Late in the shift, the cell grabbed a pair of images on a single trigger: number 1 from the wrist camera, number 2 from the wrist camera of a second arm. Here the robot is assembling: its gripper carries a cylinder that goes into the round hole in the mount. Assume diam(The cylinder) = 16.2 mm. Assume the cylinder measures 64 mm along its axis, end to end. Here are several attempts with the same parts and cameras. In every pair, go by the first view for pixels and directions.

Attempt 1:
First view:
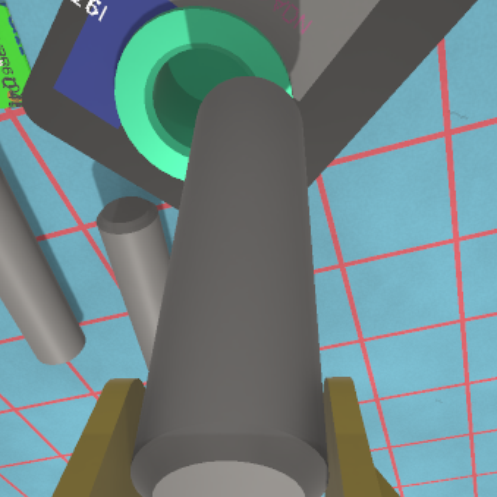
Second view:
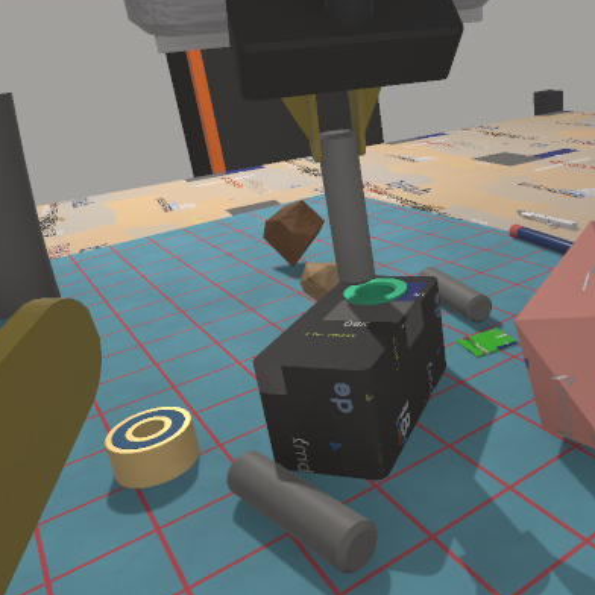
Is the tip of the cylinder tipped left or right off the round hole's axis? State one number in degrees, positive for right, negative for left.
0

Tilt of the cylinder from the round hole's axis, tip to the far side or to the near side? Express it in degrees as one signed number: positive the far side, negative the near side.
0

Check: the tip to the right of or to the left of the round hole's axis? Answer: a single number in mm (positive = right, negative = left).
7
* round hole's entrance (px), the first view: (204, 106)
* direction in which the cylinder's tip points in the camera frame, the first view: [-0.01, -0.74, 0.68]

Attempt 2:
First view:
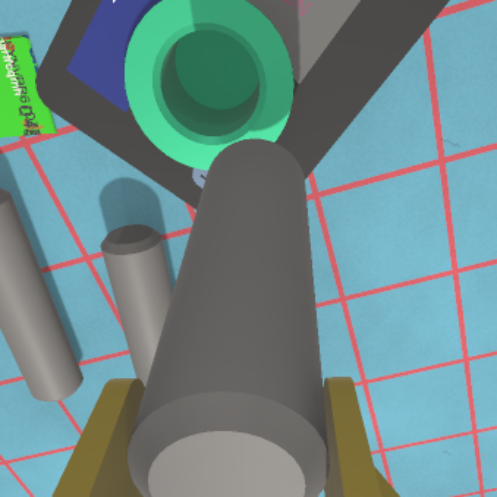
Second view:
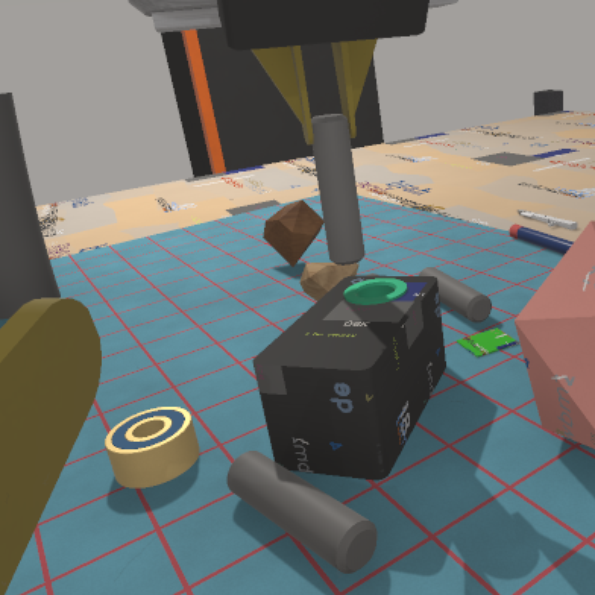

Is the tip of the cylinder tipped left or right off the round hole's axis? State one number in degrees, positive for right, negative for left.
1

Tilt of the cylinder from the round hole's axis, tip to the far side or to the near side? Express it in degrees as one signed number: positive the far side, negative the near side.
0

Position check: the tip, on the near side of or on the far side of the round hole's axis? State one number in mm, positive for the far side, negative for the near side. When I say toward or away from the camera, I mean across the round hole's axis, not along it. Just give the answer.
10

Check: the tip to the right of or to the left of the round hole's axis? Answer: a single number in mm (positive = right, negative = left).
10
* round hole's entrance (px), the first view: (209, 87)
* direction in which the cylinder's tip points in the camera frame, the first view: [0.00, -0.60, 0.80]

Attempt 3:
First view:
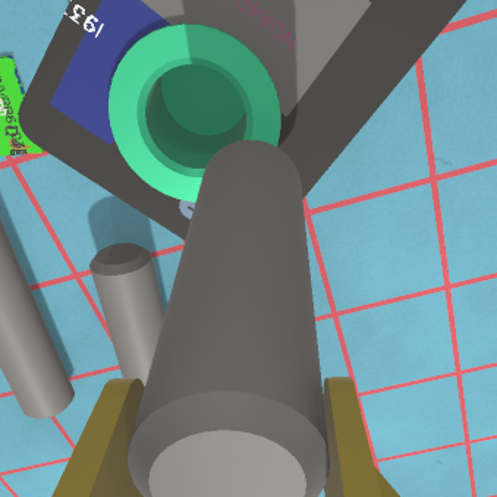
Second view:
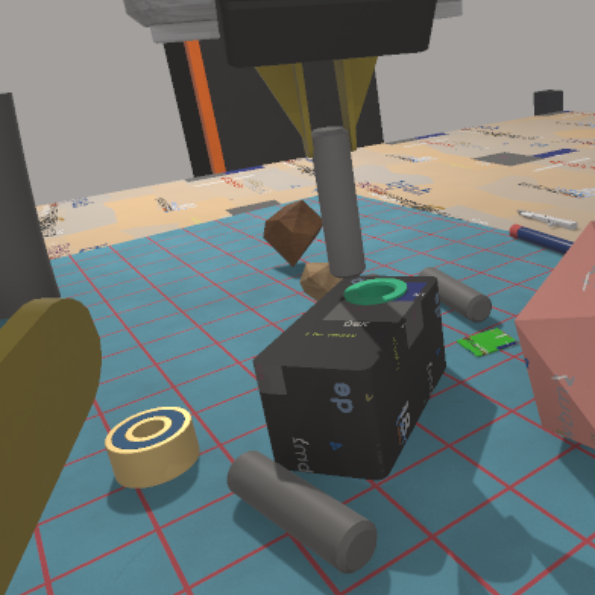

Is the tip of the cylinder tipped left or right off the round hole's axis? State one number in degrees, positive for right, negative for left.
1

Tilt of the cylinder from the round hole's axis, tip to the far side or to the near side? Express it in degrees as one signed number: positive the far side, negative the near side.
1

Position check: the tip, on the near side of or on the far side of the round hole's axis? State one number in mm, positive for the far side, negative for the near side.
6

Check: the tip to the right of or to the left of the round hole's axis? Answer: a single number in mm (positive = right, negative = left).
11
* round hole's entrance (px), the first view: (195, 121)
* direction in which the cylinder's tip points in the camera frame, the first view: [-0.02, -0.60, 0.80]
